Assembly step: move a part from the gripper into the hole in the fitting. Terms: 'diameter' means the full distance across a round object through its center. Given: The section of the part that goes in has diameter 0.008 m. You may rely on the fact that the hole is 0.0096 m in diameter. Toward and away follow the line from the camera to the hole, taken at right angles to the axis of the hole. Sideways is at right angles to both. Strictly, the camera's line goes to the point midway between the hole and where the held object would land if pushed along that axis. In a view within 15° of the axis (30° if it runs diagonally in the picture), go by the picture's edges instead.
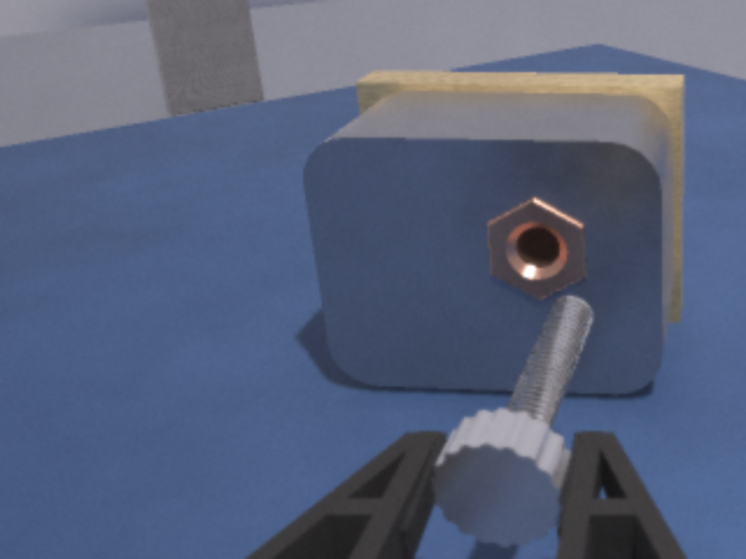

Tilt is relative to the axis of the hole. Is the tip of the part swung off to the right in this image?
Yes.

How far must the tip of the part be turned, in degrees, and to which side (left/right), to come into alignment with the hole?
2 degrees, left

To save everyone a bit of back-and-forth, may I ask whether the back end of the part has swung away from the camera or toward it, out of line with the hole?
Away

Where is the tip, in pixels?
(573, 313)

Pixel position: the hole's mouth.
(536, 251)

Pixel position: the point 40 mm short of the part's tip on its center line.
(510, 462)

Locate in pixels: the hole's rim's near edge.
(543, 232)

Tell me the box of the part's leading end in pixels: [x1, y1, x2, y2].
[553, 295, 593, 330]

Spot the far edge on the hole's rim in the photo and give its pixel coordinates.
(528, 269)

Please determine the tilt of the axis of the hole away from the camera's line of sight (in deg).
27 degrees

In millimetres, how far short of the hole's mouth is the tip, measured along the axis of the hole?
26.8 mm

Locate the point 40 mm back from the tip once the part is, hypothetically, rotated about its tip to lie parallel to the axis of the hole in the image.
(528, 443)

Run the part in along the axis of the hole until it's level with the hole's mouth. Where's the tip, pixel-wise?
(593, 253)

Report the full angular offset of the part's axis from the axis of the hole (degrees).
7 degrees
